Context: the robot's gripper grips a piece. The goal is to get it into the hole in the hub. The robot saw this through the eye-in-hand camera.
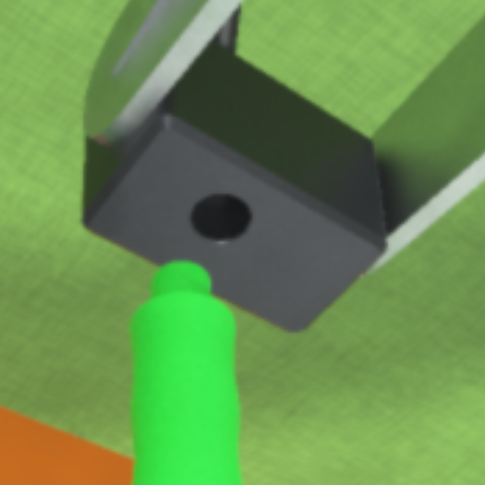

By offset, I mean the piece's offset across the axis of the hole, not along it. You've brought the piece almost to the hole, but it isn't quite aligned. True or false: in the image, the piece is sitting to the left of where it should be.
True
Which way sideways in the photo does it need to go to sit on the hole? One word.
right
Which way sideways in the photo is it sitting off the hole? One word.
left
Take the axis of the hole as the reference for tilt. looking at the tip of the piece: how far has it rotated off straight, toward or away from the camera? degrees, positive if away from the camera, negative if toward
-4°
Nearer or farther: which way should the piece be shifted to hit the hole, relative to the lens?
Farther
